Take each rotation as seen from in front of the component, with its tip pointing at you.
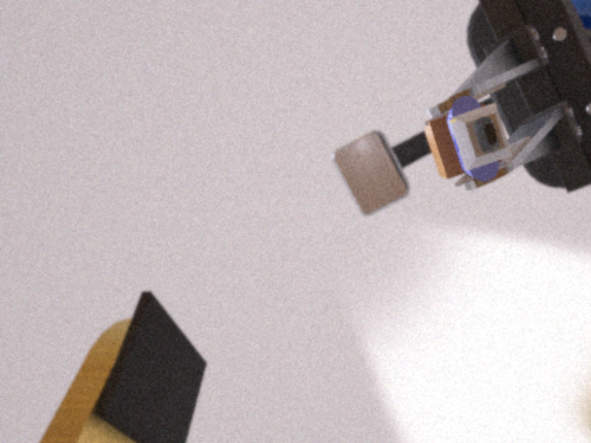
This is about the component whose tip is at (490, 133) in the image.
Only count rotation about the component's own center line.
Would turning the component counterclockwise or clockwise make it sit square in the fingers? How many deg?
counterclockwise, 8 degrees
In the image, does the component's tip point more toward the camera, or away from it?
toward
